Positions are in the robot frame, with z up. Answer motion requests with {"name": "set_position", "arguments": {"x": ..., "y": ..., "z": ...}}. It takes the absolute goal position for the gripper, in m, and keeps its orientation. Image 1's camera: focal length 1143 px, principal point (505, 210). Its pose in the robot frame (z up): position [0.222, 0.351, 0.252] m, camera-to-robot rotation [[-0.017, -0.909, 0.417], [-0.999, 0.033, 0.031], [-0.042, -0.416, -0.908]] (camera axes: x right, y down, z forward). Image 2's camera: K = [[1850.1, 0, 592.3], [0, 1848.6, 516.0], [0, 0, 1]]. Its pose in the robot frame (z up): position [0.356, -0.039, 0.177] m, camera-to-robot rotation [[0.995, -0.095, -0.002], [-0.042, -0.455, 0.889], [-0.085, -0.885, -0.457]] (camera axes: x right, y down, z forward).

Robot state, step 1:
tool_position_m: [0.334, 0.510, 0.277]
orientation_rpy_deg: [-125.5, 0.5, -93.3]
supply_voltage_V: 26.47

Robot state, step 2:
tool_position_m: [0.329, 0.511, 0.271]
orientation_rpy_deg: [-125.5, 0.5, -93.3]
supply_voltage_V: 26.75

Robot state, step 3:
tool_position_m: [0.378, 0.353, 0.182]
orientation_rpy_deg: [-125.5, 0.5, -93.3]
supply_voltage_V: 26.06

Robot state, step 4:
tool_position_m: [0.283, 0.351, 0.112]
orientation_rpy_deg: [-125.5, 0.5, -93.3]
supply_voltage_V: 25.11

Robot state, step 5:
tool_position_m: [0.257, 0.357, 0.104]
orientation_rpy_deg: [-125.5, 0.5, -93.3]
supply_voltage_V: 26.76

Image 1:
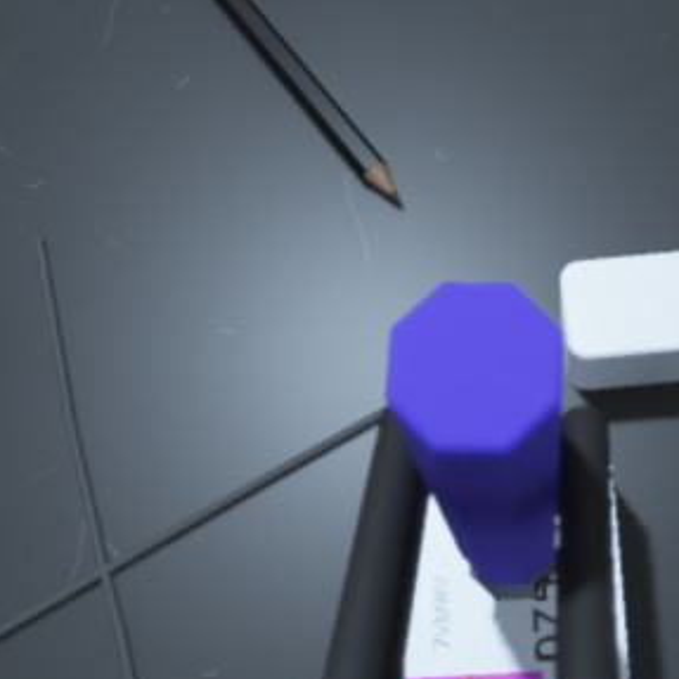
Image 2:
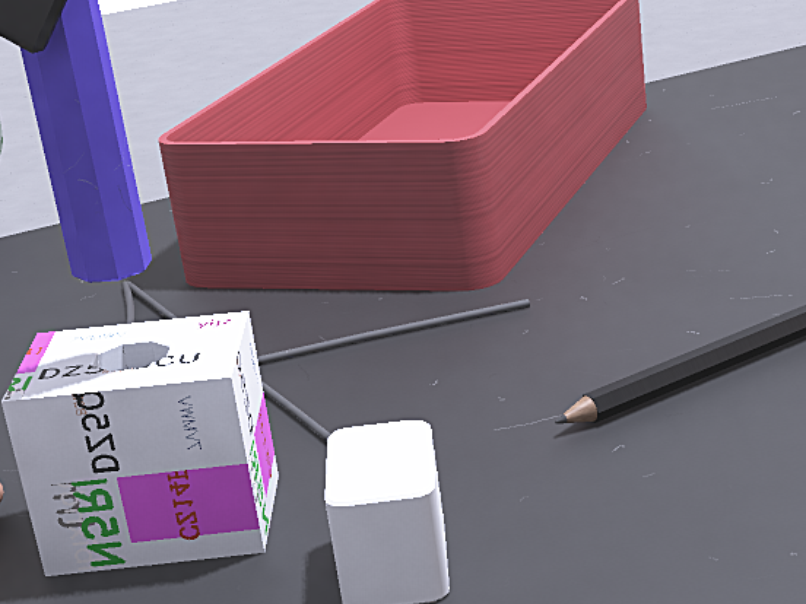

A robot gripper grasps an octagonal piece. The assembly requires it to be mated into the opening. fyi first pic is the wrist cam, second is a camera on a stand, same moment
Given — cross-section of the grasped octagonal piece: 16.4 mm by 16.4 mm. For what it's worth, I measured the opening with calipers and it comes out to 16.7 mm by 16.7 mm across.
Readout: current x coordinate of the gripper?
0.257
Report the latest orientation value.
[-125.5, 0.5, -93.3]
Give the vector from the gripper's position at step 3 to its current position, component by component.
[-0.121, 0.004, -0.078]
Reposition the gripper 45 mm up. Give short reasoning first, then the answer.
Now at [0.257, 0.357, 0.104]
Move by [0.000, 0.000, 0.045]
x: 0.257 + 0.000 = 0.257
y: 0.357 + 0.000 = 0.357
z: 0.104 + 0.045 = 0.149
Final answer: {"name": "set_position", "arguments": {"x": 0.257, "y": 0.357, "z": 0.149}}
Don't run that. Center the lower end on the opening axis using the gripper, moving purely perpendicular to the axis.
{"name": "set_position", "arguments": {"x": 0.257, "y": 0.357, "z": 0.104}}
